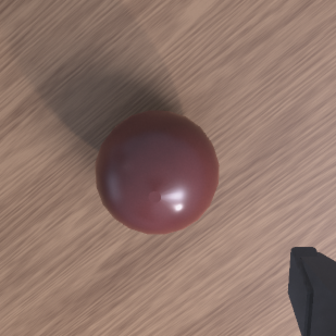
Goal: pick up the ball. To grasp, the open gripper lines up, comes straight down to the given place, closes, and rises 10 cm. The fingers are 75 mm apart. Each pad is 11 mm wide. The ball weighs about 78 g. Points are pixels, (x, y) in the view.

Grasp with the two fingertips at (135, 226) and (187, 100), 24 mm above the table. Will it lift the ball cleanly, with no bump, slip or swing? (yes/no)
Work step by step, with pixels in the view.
Way in: clear.
The fingers overlap it by 39 mm from their tips.
Width at the pads: 62 mm
Once gripped, the pads press on it head-on.
Weight: about 78 g
Center of mass: (157, 172), 1 mm horizontally from the middle of where it's gripped
The pads can hold that.
Answer: yes
